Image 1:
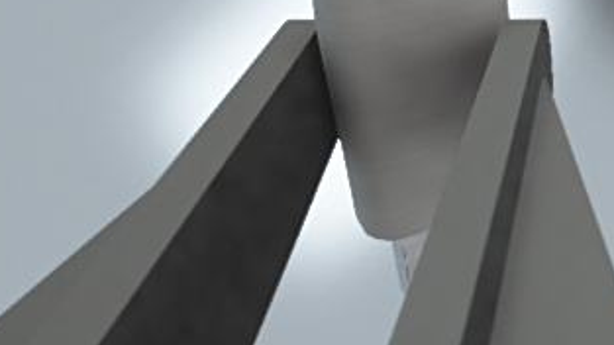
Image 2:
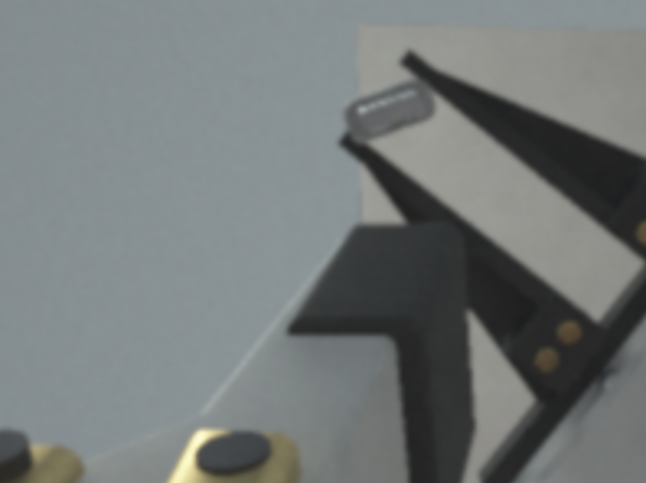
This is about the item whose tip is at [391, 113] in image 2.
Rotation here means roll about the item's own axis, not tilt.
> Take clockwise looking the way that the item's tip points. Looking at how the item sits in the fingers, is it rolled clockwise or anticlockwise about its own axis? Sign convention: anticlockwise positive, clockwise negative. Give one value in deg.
31.9

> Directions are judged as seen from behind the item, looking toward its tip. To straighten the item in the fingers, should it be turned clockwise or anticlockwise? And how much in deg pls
Clockwise, 31.9 degrees

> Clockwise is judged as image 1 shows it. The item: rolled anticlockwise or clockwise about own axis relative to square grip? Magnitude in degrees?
Anticlockwise, 31.9 degrees

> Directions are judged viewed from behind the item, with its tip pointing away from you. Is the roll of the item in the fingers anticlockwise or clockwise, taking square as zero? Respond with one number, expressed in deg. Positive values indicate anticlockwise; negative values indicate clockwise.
31.9
